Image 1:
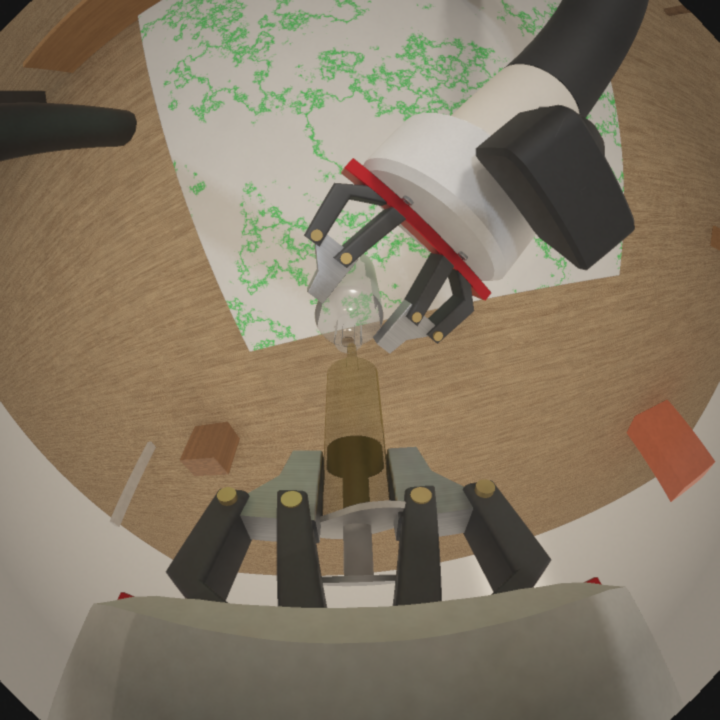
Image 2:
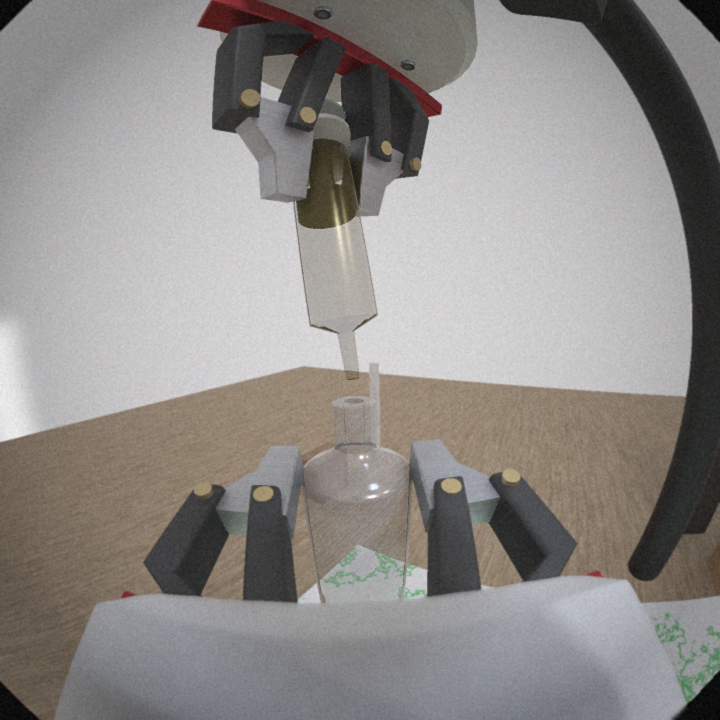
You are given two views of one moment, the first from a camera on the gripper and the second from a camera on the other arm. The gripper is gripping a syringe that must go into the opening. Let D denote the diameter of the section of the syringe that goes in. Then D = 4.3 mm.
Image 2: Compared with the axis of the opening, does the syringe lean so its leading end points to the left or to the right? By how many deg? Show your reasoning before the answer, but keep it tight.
Leading end at (353, 378)
50 mm back along its center line: (324, 197)
If it were straight, that would be at (345, 187)
The difference has a component of 22.3 px to the left
At about 3.74 px/mm, that's 22.3 / 3.74 = 6.0 mm
Its rear end leans asin(6.0 / 50) = 7° that way, so its leading end points to the right
Final answer: 7° right
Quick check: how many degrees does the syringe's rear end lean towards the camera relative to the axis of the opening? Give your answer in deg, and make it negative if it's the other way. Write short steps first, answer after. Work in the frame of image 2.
If it were straight, the syringe would be seen about 79° from end-on
It's seen about 84° from end-on
Its rear end leans 84 - 79 = 5° further from the camera, so its leading end points nearer to the camera
Final answer: -5
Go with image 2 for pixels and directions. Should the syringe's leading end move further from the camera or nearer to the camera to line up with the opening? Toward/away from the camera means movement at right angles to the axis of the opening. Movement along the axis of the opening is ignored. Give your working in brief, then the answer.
Image 2: leading end at (353, 378), opening at (353, 400)
Image 1: leading end at (351, 346), opening at (348, 342)
Let g be the gap along the axis, d the offset away from image 2's camera, and s the offset to the right in image 2
s ≈ 0.2 mm
In image 2 it looks 5.6 mm out along the axis: 0.96 g + 0.27 d = 5.6
In image 1 it looks 1.5 mm across the axis (right is positive): -0.62 d - 0.79 s = 1.5
Solving: g = 6.6 mm, d = -2.7 mm
Final answer: Further
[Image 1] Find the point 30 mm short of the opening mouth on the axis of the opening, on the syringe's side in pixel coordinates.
(346, 391)
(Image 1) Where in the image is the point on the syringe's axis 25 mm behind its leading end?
(353, 398)
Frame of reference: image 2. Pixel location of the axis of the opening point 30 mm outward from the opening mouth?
(348, 286)
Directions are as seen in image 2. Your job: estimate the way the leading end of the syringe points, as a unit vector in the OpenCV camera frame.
[0.16, 0.99, 0.03]
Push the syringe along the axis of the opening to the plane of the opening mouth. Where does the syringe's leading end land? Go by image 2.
(354, 403)
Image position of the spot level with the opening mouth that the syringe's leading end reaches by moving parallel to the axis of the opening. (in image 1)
(351, 337)
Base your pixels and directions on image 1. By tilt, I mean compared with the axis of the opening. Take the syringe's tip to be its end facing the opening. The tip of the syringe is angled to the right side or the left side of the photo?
It is angled to the left side.
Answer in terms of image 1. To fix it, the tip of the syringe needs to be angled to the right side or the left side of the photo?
It needs to be angled to the right side.
